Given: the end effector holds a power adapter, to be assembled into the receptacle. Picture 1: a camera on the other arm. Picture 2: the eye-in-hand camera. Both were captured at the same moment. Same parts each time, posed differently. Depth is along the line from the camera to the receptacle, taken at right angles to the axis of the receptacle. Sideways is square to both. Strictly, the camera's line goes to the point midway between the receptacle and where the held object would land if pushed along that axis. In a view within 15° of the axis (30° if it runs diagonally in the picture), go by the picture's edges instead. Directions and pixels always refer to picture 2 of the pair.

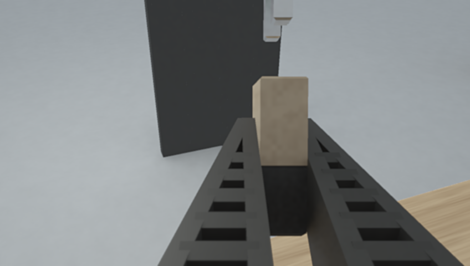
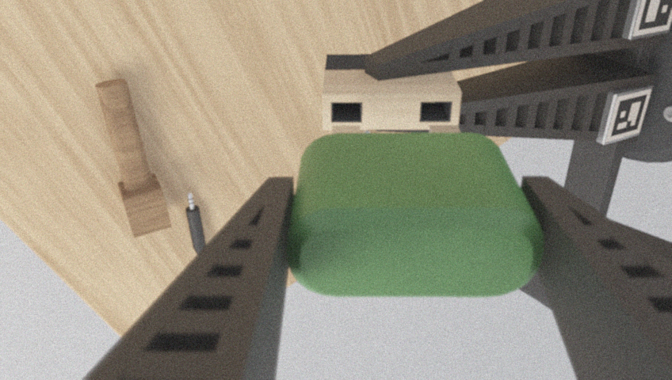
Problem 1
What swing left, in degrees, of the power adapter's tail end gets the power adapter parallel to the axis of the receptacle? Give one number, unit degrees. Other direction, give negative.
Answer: 0.0
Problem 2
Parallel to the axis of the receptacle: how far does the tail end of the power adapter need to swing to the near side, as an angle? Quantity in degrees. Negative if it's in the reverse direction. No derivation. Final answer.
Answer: 0.0
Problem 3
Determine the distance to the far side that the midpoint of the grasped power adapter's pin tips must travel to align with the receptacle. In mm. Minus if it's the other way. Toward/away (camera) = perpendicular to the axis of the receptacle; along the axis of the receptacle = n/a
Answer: 0.0
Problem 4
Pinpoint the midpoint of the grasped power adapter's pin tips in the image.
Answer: (394, 132)
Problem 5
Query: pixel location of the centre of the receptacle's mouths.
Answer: (391, 112)
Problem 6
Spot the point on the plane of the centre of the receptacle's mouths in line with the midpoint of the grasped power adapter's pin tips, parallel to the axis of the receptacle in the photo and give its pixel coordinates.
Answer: (391, 112)

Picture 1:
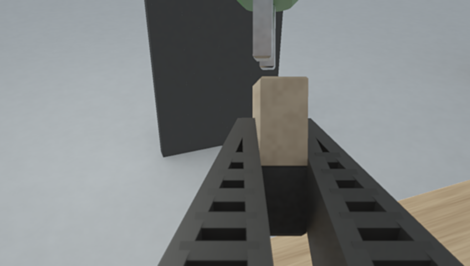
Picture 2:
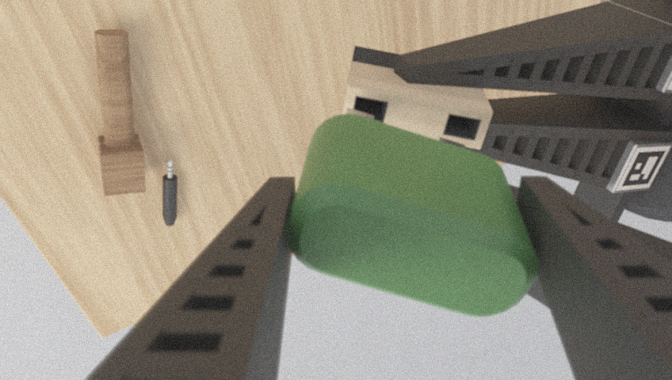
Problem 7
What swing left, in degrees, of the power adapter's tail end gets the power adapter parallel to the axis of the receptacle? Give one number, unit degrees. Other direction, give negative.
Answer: 0.0
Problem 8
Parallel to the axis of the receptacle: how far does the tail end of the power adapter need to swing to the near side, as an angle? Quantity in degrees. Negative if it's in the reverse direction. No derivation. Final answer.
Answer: 0.0
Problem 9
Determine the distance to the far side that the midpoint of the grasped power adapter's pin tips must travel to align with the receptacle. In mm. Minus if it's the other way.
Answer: -1.4
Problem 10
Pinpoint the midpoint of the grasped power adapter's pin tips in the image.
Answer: (403, 132)
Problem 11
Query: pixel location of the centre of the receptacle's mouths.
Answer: (415, 118)
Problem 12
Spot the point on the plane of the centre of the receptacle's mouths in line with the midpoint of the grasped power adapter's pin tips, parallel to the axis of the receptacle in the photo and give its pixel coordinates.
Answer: (403, 125)

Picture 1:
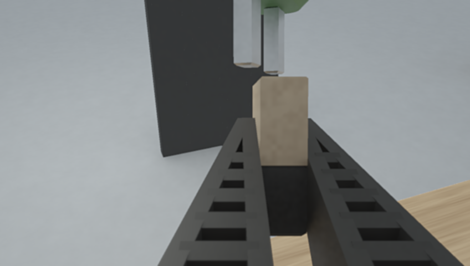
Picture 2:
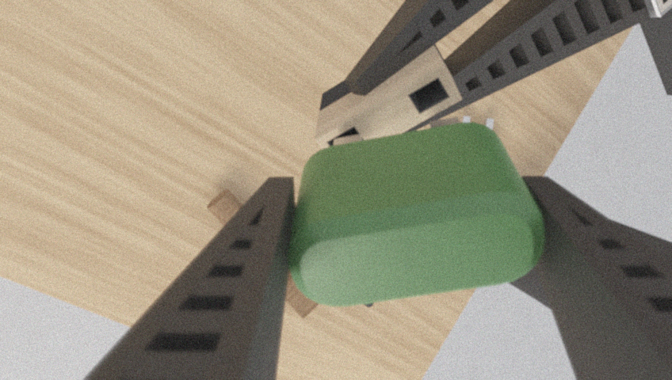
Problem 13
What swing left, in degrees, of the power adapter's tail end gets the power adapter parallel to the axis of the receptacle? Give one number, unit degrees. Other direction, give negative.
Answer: 0.2
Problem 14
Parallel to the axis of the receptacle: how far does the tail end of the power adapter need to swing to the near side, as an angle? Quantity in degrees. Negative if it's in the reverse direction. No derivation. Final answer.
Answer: 0.2
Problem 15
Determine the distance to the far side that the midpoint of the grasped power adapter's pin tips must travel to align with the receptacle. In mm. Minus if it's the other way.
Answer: -2.9
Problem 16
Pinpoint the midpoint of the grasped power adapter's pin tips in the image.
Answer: (396, 134)
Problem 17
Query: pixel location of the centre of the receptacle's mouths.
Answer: (386, 120)
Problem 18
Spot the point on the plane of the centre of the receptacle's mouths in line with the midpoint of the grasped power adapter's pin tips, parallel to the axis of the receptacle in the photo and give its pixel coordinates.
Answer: (395, 130)

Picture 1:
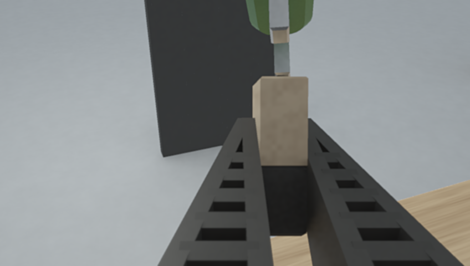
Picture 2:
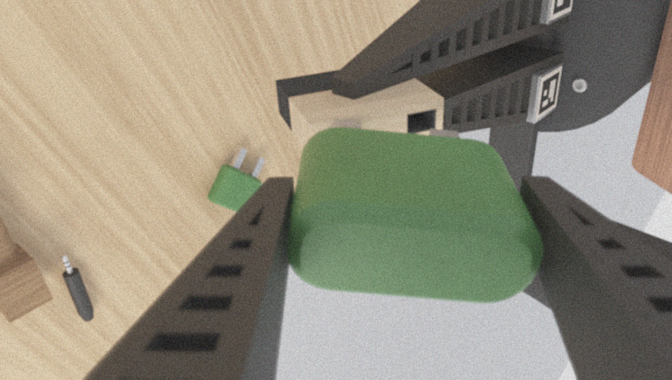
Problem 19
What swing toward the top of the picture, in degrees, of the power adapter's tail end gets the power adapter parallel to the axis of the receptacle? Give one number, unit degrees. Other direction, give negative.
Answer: 15.2
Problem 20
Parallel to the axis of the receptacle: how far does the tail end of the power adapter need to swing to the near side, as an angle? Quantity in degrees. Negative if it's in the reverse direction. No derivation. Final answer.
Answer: -13.7
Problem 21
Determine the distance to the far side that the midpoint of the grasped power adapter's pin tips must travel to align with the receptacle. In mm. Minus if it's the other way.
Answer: -0.1
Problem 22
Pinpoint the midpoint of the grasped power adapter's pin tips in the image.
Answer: (394, 132)
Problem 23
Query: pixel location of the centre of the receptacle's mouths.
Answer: (379, 130)
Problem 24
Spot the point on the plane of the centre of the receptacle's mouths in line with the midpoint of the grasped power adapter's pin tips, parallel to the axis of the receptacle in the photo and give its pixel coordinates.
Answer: (385, 124)

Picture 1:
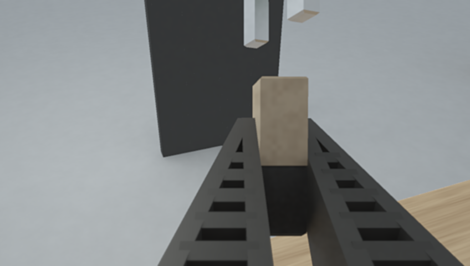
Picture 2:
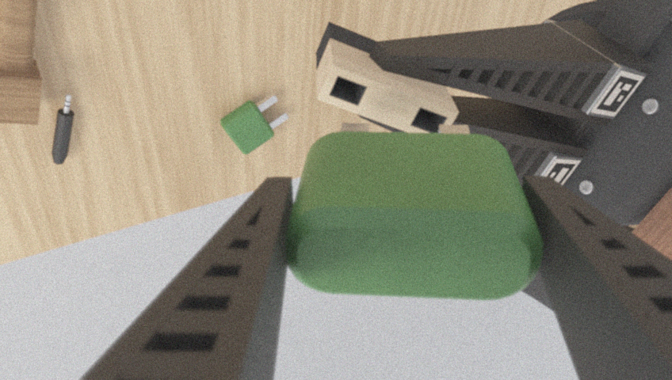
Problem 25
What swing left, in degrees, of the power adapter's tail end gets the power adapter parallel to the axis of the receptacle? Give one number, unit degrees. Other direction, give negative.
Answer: -5.6
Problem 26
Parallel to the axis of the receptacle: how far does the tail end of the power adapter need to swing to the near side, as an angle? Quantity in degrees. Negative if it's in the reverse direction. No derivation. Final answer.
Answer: -4.7
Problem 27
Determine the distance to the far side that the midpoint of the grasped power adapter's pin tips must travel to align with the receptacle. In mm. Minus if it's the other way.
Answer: -1.4
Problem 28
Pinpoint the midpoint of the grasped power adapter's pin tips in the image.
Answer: (403, 131)
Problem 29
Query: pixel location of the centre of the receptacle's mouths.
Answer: (389, 106)
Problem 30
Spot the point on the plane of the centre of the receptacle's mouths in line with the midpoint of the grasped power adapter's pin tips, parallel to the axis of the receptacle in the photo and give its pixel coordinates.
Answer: (397, 109)
